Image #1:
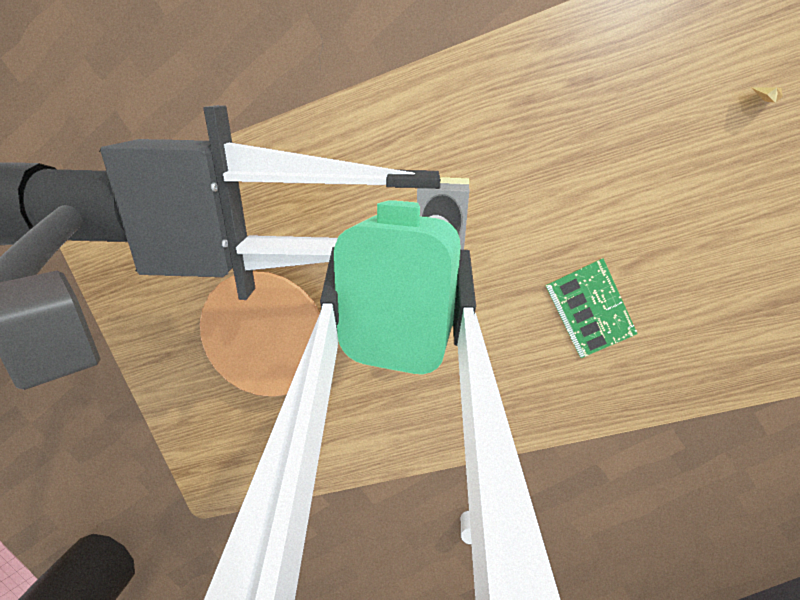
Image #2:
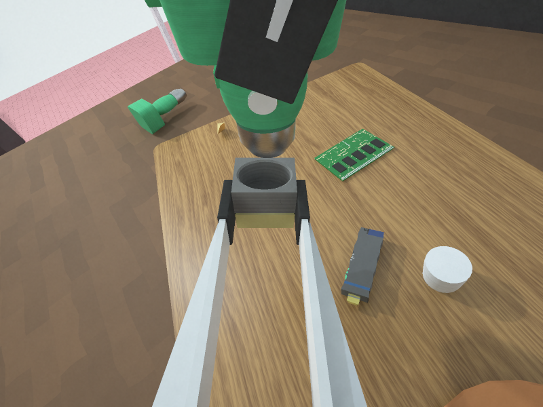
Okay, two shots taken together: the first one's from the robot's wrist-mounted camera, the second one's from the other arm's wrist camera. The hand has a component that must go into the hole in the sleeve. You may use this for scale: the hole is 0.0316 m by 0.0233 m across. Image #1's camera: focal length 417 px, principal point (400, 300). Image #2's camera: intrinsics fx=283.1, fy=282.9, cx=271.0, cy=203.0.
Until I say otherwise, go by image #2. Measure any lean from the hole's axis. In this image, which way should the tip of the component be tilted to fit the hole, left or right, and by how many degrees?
Left, 3 degrees

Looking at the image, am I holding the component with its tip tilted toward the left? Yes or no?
No

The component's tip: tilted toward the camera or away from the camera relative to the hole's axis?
away

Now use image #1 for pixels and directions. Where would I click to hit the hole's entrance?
(441, 222)

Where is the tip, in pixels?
(438, 237)

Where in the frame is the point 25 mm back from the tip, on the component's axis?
(428, 251)

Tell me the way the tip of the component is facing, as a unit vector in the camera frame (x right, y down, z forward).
[0.28, -0.40, 0.87]

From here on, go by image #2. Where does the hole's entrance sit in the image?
(264, 173)

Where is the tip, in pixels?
(268, 148)

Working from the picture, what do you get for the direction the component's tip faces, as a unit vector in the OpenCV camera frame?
[0.04, 0.51, 0.86]

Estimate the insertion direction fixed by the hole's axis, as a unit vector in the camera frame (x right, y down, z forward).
[0.00, 0.63, 0.78]

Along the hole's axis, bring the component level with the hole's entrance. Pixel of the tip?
(268, 174)

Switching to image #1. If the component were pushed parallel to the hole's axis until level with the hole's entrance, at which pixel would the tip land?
(440, 226)

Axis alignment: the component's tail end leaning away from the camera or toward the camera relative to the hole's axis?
toward

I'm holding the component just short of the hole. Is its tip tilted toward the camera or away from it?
Away from the camera.
